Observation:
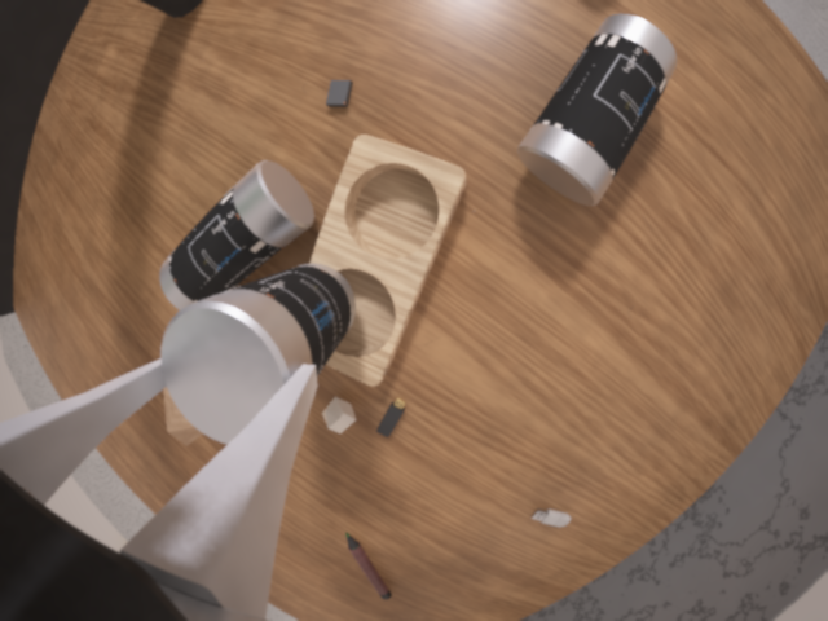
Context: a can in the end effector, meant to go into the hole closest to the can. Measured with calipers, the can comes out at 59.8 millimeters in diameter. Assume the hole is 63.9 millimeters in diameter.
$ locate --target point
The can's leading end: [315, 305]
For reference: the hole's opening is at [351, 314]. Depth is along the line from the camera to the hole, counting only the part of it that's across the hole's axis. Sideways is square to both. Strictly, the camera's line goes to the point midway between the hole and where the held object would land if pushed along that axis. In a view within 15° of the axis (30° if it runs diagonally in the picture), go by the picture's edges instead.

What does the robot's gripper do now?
Swing the can's tail end 5 degrees up in the image and 8 degrees farther from the camera, pivoting on its leading end. Shift the can 18.1 mm down in the image and 19.3 mm closer to the camera. Then push it straight in.
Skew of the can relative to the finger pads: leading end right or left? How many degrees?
0 degrees
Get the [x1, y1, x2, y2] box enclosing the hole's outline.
[311, 268, 395, 356]
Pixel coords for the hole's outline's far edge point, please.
[317, 332]
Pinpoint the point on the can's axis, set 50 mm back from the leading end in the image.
[290, 324]
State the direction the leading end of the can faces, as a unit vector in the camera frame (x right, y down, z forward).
[0.01, -0.23, 0.97]
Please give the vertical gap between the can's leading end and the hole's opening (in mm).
4.6 mm
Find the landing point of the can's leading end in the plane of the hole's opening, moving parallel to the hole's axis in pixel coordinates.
[317, 303]
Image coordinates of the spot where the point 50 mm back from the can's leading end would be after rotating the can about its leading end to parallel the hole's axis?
[278, 323]
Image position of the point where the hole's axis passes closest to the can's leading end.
[349, 315]
